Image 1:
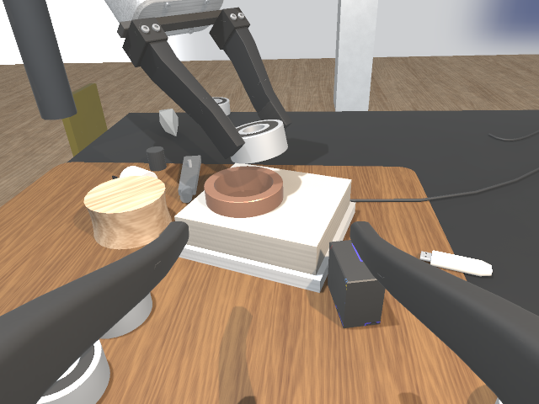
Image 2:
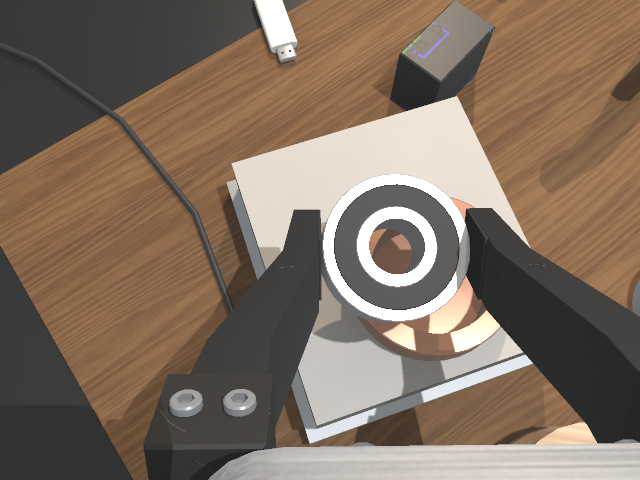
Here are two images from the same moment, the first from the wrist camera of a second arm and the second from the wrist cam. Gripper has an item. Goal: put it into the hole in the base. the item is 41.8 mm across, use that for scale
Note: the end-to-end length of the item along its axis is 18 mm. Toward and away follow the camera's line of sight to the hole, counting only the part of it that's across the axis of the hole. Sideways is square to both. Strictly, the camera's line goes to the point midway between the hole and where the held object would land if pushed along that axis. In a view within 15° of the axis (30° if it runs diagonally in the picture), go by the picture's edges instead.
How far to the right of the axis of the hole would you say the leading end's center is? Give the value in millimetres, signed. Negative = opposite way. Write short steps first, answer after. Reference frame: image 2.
Leading end at x=386, y=254, hole at x=433, y=270
Gap along the axis ≈ 17.1 mm
Pushed straight in, it lands at x=380, y=270
Its miss has a component of 47.7 px to the left
Scale that way ≈ 3.03 px/mm
Offset = 47.7 / 3.03 = 15.7 mm
Answer: -15.7
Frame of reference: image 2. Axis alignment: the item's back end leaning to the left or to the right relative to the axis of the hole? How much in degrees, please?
right, 8 degrees
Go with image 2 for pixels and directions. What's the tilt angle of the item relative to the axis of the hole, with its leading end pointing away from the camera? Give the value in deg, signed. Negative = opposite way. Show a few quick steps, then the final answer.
If it were straight, the item would be seen about 20° from end-on
It's seen about 12° from end-on
Its back end leans 20 - 12 = 8° nearer to the camera, so its leading end points further from the camera
Answer: +8
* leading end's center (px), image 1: x=259, y=152
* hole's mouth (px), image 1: x=243, y=182
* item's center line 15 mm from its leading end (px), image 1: x=254, y=132
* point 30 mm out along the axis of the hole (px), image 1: x=240, y=142
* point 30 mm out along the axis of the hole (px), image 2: x=452, y=240
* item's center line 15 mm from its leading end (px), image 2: x=395, y=247
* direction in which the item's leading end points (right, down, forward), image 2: [-0.06, 0.15, 0.99]
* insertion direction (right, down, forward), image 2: [-0.01, 0.34, 0.94]
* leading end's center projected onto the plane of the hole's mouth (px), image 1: x=260, y=173
